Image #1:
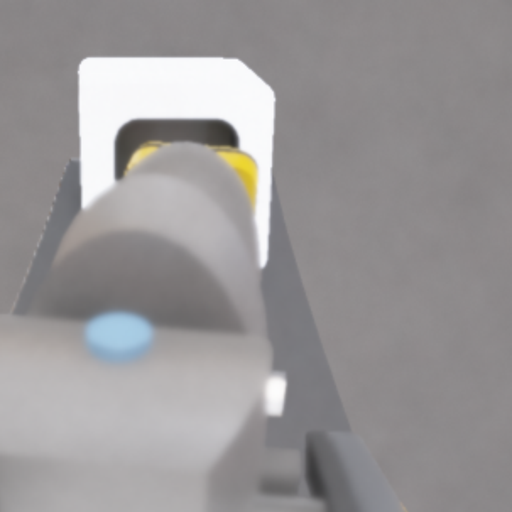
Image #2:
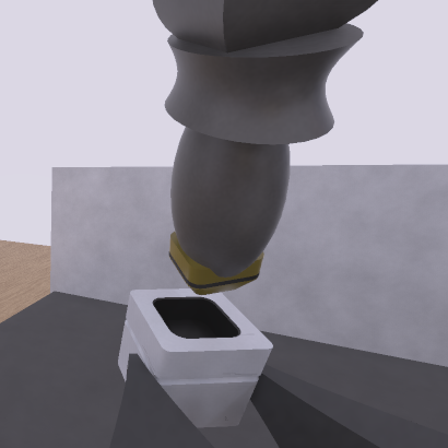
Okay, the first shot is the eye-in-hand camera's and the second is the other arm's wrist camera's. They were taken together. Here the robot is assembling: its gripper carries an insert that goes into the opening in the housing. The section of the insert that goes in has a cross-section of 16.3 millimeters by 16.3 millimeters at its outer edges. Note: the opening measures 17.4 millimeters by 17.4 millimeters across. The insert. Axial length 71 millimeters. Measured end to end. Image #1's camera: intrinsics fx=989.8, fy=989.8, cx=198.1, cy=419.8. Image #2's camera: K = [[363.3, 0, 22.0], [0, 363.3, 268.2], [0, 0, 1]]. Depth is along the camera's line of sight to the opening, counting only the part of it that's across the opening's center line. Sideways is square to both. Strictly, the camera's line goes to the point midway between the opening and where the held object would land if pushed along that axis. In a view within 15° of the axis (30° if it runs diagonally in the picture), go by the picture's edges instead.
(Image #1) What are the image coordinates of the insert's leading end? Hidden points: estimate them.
[197, 192]
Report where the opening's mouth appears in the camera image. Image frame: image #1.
[177, 182]
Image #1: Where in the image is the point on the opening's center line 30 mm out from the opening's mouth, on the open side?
[200, 243]
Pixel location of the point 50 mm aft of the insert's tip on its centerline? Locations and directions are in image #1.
[142, 402]
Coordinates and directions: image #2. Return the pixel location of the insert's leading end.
[208, 278]
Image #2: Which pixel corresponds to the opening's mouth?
[194, 315]
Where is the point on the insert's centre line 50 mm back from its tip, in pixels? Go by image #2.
[243, 59]
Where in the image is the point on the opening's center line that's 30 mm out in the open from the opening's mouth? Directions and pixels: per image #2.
[225, 208]
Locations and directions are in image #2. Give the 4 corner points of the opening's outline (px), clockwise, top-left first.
[150, 298], [209, 297], [244, 335], [176, 338]
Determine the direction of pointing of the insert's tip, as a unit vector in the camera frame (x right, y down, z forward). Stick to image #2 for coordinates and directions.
[0.19, 0.77, 0.61]
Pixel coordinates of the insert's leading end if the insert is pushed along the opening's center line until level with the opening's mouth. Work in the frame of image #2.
[198, 313]
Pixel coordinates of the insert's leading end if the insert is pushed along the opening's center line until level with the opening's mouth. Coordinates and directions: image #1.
[189, 173]
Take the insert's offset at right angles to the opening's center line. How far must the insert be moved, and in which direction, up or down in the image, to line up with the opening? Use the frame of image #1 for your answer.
1.2 mm down
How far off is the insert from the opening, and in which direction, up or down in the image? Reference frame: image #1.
1.2 mm up
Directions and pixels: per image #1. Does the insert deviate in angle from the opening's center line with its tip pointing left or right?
right
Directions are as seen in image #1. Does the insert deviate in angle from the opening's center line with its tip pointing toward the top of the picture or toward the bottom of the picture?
up
